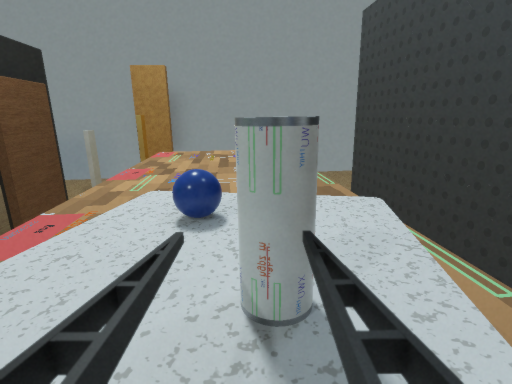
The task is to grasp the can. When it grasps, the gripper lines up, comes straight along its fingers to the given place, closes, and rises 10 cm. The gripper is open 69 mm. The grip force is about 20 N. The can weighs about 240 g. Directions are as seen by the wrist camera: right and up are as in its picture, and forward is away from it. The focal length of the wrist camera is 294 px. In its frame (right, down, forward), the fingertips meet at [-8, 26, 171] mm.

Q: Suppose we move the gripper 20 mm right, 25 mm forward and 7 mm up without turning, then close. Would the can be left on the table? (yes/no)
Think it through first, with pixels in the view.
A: Open fingertips: [222, 220] and [325, 219]
Their height above the table: 67 mm
Way in: clear.
The fingers overlap it by 20 mm from their tips.
Width at the pads: 50 mm
Once gripped, the pads press on it about 20° from head-on.
Weight: about 240 g
Center of mass: [276, 217]
The pads can hold that.
Answer: no

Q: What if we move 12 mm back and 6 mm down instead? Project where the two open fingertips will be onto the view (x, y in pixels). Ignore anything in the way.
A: [178, 251] and [306, 250]

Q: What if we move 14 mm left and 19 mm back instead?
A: [147, 242] and [280, 241]

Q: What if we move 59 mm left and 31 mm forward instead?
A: [108, 230] and [208, 229]

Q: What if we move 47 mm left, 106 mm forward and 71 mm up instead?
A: [161, 144] and [234, 143]
